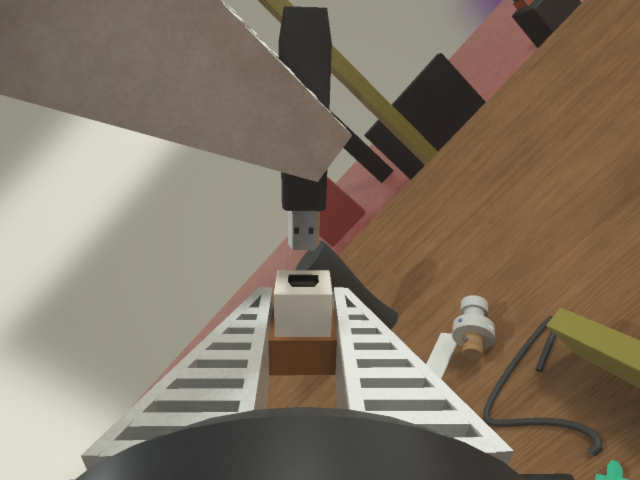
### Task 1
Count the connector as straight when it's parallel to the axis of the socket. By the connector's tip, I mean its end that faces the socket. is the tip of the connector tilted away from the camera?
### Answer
yes
